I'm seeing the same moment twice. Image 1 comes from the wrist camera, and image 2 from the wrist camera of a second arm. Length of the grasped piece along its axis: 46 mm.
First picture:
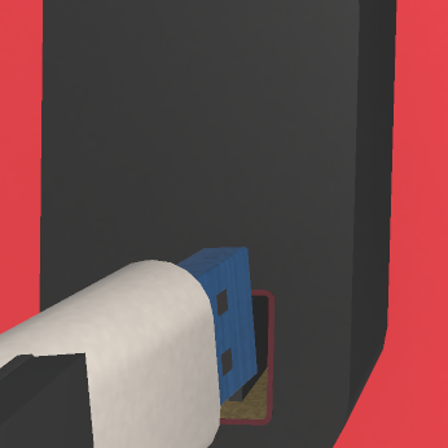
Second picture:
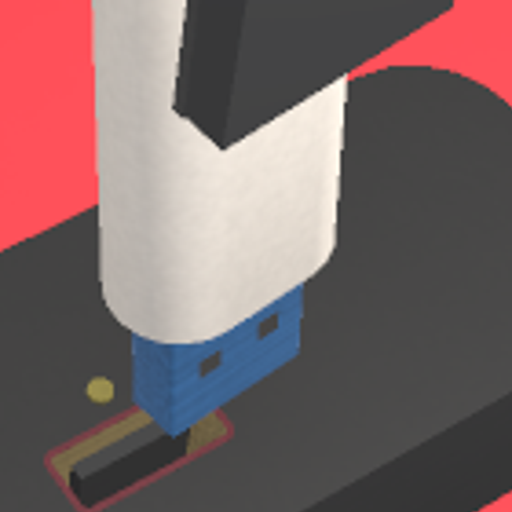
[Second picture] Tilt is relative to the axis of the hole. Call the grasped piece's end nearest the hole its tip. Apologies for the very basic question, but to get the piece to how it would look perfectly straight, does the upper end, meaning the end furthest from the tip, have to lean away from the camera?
No

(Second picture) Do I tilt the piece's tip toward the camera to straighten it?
No.

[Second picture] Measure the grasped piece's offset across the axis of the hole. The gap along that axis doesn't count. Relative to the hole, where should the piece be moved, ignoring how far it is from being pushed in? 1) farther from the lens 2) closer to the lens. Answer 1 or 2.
2

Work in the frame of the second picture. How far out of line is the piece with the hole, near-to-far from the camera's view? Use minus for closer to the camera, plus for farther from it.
+4.0 mm

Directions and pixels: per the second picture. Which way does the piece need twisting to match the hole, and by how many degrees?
Clockwise, 6°

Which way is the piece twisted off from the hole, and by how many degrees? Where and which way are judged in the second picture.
Counterclockwise, 6°

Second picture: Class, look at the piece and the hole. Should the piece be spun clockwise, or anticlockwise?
clockwise

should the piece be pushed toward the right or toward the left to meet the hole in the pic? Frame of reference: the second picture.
toward the left

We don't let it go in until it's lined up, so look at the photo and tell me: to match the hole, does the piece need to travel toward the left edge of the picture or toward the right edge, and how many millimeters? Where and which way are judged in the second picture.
Toward the left edge, 4.6 mm

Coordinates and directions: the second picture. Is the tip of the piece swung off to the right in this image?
Yes.
